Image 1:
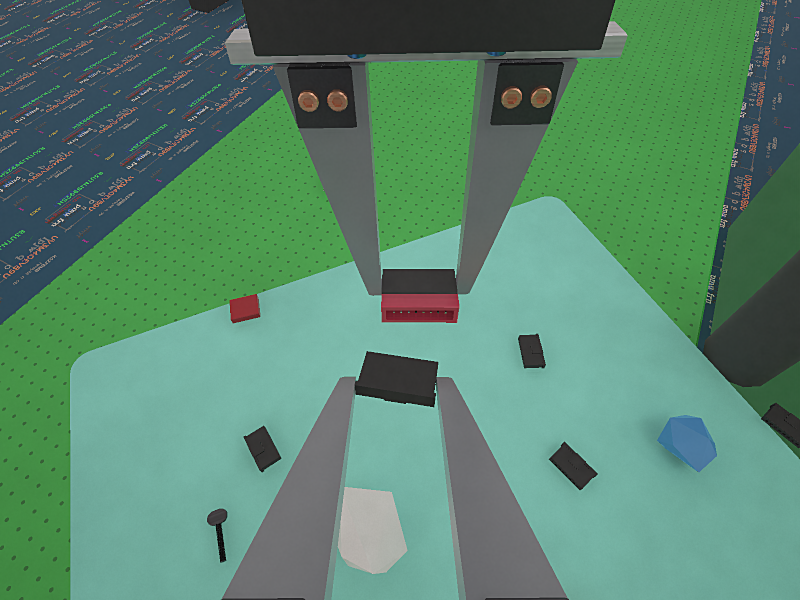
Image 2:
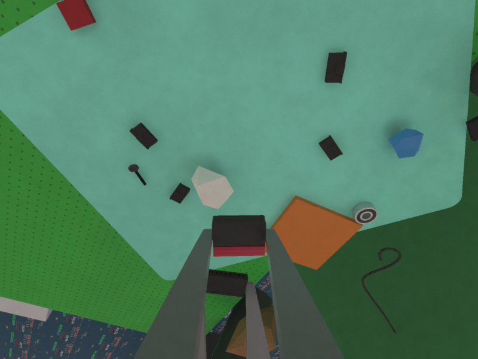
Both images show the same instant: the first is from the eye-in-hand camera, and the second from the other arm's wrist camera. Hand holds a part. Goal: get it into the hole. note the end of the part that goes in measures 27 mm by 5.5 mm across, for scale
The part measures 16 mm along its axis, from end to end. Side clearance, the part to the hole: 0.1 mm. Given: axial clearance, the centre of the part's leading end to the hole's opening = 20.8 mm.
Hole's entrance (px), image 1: (419, 315)
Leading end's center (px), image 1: (402, 360)
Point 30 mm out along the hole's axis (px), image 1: (422, 376)
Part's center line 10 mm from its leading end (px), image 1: (397, 382)
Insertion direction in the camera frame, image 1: [0.00, -0.71, 0.71]
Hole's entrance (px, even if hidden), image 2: (238, 251)
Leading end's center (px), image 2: (228, 274)
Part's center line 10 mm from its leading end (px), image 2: (225, 285)
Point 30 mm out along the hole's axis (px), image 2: (239, 287)
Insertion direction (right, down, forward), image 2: [0.00, -0.91, -0.41]
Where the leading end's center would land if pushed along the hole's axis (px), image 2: (227, 248)
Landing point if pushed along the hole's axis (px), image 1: (401, 319)
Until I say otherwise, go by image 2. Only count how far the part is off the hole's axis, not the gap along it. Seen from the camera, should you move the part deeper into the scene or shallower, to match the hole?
Shallower
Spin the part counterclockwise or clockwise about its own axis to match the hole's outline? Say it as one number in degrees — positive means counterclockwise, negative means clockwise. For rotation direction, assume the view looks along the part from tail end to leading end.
0.0
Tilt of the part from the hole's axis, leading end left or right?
Right
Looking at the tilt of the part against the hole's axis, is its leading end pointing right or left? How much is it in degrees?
Right, 10.5°
